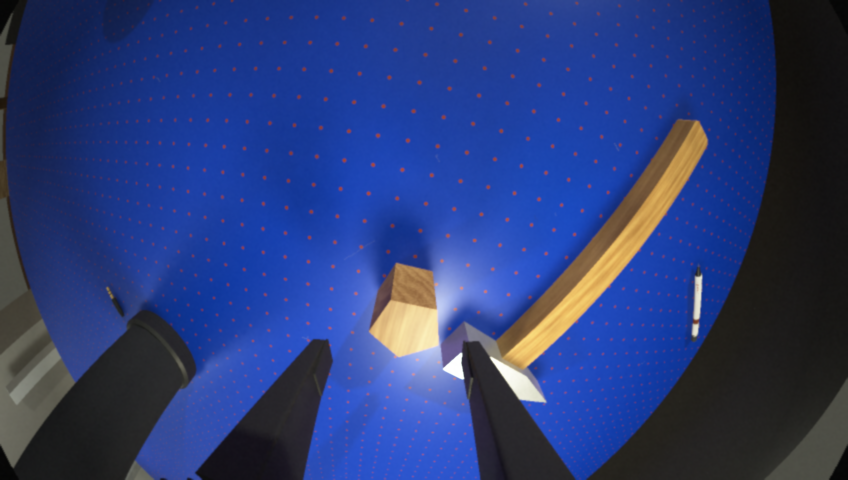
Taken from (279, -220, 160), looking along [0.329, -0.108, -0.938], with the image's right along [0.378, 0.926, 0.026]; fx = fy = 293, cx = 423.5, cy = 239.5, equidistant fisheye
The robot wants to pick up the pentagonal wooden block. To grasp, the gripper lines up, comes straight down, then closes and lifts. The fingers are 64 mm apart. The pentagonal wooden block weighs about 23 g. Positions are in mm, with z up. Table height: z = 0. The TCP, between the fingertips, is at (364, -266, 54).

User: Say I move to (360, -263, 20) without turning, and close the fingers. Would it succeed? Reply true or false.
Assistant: true

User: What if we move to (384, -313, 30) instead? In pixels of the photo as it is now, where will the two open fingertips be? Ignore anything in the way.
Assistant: (296, 363) and (394, 369)

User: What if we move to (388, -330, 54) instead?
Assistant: (270, 396) and (369, 408)
